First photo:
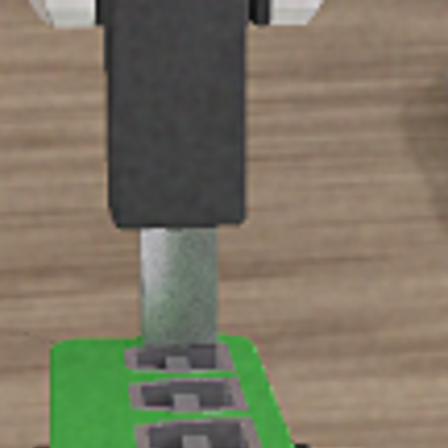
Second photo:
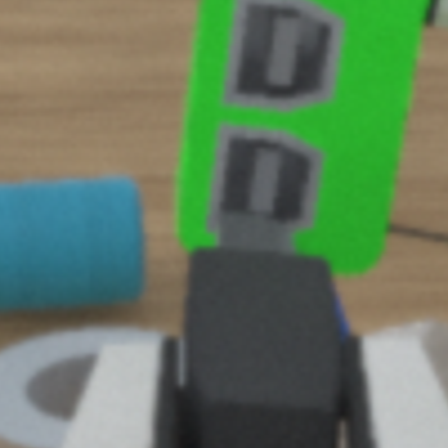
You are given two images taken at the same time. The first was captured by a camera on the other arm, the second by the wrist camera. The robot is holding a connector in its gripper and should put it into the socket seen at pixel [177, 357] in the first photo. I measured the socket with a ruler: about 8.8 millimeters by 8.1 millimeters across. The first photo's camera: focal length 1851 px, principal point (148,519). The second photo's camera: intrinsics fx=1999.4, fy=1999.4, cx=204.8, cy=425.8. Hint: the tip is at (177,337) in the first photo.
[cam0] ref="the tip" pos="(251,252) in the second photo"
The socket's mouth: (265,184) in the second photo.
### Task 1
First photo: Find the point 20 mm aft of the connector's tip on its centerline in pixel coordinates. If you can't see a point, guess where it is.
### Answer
(175,136)

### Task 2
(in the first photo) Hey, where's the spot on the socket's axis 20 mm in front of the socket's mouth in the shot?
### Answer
(175,149)

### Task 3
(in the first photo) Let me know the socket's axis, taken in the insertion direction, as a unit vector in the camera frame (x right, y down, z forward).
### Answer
[0.02, 0.94, 0.34]

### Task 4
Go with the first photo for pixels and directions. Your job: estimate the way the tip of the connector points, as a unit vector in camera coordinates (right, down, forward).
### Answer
[0.02, 0.94, 0.34]

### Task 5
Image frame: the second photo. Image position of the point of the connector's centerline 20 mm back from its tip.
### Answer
(257,335)

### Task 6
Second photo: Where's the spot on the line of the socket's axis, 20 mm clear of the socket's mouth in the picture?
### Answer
(273,261)

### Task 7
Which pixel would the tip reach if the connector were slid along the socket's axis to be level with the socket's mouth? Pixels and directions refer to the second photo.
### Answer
(251,251)

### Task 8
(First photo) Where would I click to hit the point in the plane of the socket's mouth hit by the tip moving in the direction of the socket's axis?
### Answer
(177,339)

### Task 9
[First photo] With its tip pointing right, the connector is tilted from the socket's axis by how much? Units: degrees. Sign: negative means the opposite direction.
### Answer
0.0

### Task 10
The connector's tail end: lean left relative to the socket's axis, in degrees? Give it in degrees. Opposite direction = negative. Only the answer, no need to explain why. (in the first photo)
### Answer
0.0

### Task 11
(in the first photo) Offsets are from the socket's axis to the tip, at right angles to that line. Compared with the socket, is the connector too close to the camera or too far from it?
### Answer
Too far

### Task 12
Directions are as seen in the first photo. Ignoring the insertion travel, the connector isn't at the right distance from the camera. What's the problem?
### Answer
It's too far from the camera.
